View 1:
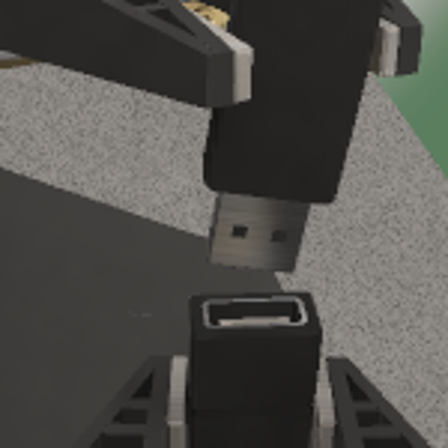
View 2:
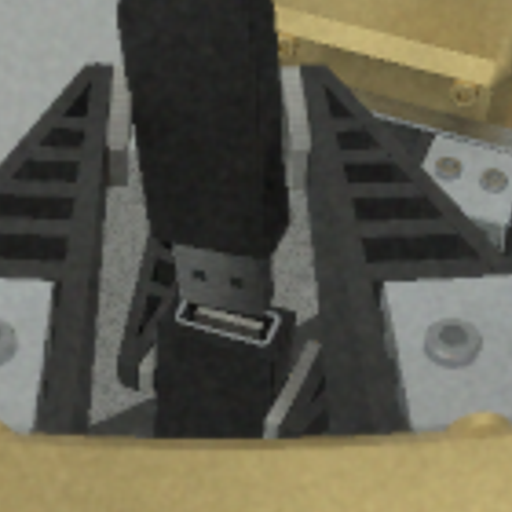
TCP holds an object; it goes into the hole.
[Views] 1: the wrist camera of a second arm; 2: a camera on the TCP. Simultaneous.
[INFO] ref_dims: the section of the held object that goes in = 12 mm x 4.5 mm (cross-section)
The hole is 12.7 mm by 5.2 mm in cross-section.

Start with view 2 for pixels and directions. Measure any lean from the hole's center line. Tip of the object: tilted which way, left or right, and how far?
7.6° to the right

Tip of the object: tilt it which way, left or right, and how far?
7.6° to the left
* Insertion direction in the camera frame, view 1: [-0.02, 0.89, 0.45]
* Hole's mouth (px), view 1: (254, 312)

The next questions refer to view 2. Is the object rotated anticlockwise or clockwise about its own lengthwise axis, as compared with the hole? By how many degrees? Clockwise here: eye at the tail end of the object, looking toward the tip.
2.7 degrees clockwise
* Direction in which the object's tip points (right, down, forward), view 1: [-0.16, 0.88, 0.45]

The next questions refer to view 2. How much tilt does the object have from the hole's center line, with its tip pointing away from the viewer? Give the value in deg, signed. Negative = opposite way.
-3.3

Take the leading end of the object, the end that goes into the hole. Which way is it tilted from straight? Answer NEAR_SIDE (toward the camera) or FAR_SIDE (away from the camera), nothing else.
NEAR_SIDE
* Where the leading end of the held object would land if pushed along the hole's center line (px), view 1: (247, 301)
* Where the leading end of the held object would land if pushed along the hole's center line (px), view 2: (224, 332)
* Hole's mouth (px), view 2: (227, 318)

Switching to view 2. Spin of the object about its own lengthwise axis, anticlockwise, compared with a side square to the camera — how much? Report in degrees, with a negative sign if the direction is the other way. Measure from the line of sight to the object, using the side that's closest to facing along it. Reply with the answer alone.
-26.4

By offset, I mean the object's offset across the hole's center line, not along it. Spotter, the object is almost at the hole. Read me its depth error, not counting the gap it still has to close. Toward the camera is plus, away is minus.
+3 mm
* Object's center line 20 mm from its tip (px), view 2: (214, 183)
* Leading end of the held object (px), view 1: (249, 260)
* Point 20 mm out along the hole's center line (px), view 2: (235, 215)
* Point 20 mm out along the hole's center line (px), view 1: (261, 184)
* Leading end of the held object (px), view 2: (227, 299)

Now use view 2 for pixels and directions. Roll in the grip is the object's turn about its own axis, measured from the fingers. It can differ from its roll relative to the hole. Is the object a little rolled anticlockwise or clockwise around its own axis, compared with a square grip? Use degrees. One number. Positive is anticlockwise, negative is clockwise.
-24.2
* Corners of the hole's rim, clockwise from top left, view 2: (191, 294), (276, 317), (264, 342), (178, 318)
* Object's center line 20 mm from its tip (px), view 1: (279, 128)
